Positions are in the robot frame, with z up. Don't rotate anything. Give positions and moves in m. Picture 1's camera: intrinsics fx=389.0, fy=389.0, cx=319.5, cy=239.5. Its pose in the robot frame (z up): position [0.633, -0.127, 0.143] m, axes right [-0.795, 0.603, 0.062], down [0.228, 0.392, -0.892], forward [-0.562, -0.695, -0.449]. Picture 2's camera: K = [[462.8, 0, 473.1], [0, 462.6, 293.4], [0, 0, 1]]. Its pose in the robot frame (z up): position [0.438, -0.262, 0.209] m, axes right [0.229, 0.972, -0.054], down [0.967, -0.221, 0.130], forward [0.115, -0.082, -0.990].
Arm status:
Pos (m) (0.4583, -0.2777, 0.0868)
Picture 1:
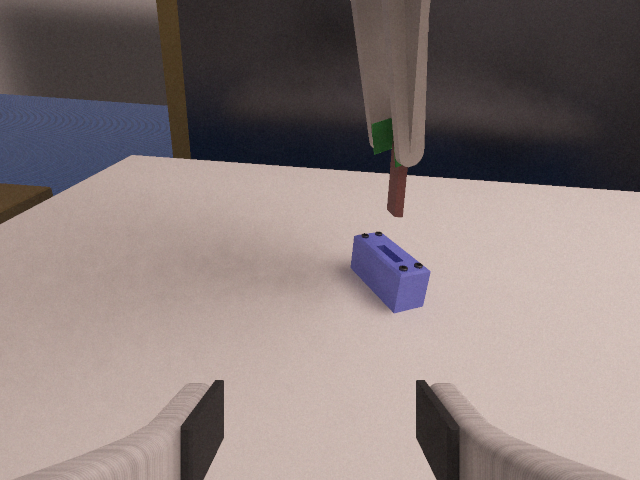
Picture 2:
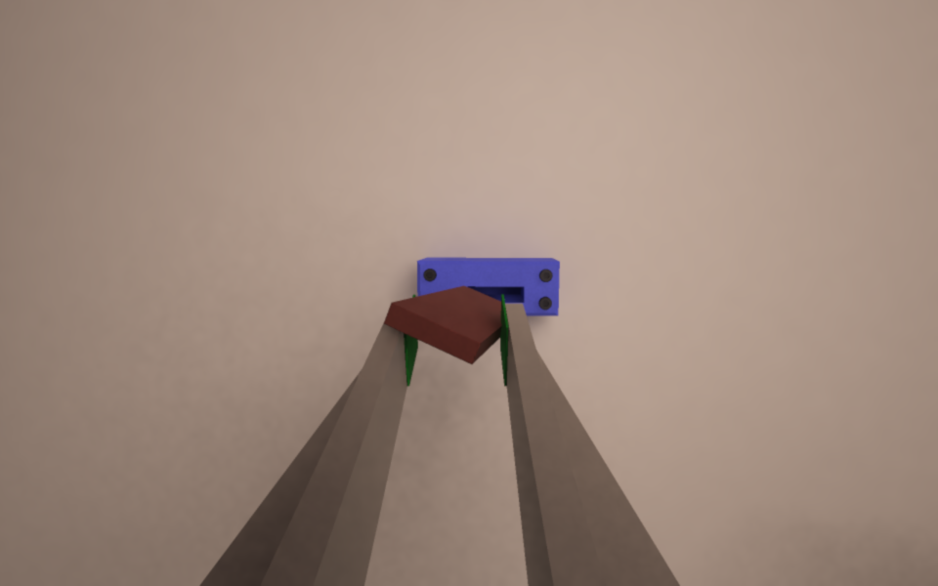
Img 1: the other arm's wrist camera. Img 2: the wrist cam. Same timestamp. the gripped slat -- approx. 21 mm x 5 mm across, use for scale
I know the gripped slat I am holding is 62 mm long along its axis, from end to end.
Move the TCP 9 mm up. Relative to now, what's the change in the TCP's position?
(0.0000, 0.0000, 0.0090)
